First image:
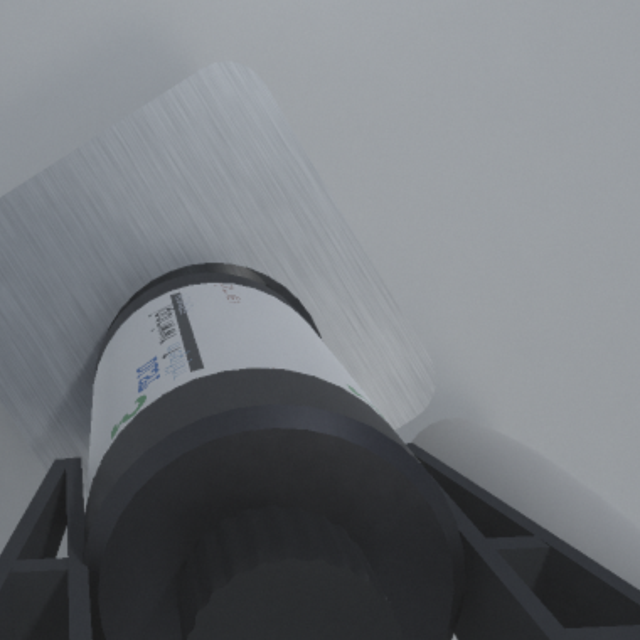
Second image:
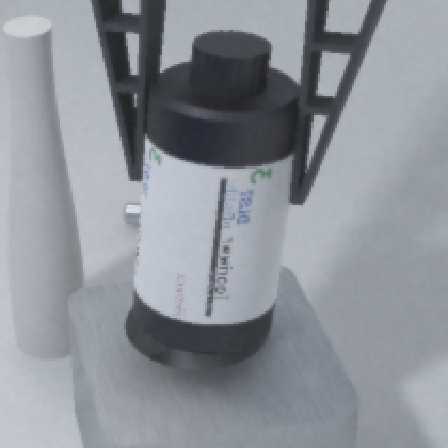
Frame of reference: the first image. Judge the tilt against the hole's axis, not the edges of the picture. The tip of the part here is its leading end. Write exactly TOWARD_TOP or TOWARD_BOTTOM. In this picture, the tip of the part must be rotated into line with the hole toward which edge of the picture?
TOWARD_BOTTOM

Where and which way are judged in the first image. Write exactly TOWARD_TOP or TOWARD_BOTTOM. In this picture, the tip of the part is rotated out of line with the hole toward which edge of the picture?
TOWARD_TOP

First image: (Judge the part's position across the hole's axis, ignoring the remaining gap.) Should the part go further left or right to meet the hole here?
right

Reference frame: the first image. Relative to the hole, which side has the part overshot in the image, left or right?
Left

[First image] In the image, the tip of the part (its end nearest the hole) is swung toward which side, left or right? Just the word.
right

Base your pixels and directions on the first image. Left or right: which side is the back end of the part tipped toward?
Left
